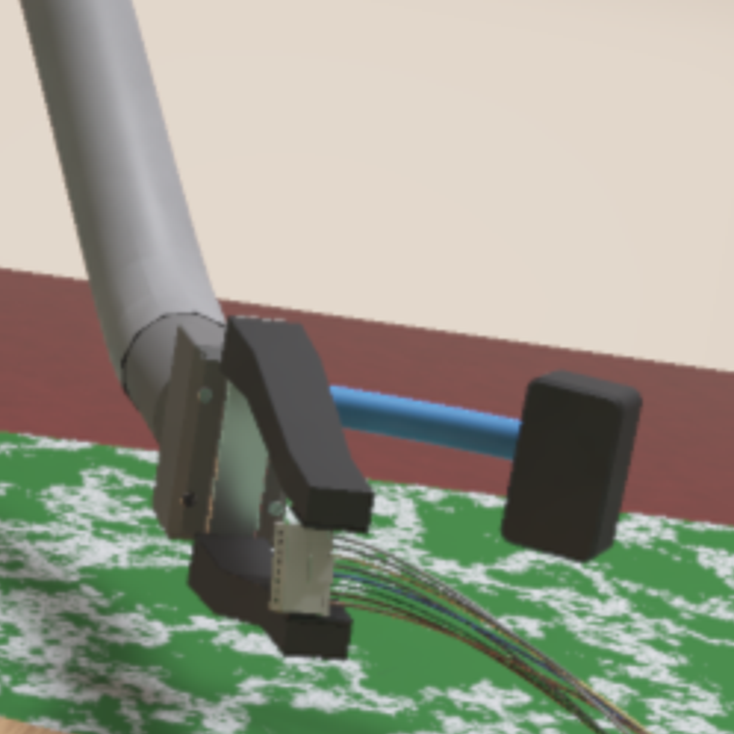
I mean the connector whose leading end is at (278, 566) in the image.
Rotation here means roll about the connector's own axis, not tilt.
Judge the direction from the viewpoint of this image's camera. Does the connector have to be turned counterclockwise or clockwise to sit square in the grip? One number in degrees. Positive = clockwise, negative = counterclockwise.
15

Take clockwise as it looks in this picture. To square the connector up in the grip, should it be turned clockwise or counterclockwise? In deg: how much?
Clockwise, 15 degrees

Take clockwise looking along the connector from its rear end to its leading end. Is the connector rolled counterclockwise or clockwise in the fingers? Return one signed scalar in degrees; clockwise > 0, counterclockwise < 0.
15

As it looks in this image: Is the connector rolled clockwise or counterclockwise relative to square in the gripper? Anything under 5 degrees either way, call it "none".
Counterclockwise
